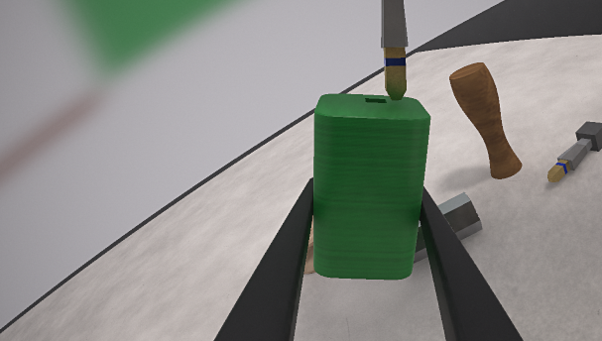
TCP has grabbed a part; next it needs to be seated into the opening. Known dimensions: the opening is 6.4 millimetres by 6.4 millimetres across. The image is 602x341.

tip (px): (395, 99)
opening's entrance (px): (375, 100)
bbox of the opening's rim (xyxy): [365, 98, 387, 103]
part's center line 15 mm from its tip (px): (394, 50)
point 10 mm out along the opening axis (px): (377, 68)
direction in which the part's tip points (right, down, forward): [0.05, 0.96, 0.29]
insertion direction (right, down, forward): [-0.04, 0.92, 0.38]
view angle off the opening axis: 79°
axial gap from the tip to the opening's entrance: 1.0 mm
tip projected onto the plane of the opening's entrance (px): (395, 103)
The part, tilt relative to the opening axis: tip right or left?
right
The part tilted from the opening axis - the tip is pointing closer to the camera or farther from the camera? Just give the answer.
closer
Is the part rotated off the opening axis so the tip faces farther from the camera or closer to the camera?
closer
